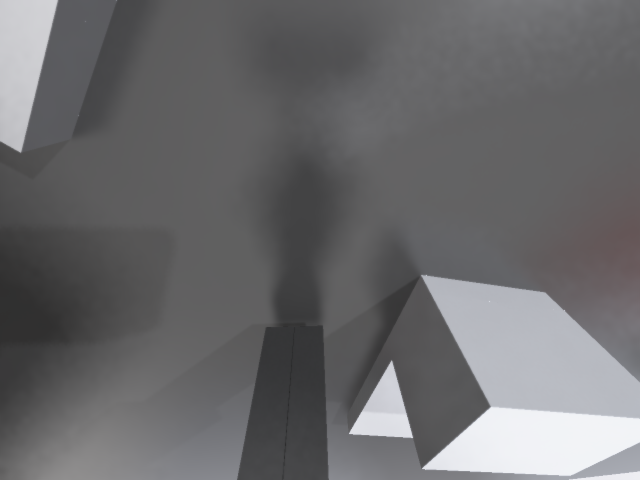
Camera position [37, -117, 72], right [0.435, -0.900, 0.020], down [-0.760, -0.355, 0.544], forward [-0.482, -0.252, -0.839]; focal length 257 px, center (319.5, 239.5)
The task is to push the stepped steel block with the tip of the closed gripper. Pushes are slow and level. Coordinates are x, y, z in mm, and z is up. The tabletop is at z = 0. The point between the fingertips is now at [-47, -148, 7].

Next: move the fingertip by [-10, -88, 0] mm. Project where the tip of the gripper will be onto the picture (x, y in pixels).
[449, 396]

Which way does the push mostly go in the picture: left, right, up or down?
right

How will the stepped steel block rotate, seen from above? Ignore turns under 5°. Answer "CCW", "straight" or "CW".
CCW

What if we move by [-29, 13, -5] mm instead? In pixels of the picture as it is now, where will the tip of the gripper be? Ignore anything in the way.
[245, 359]

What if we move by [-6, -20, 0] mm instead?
[332, 360]

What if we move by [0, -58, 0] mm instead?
[412, 372]

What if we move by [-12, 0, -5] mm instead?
[286, 345]
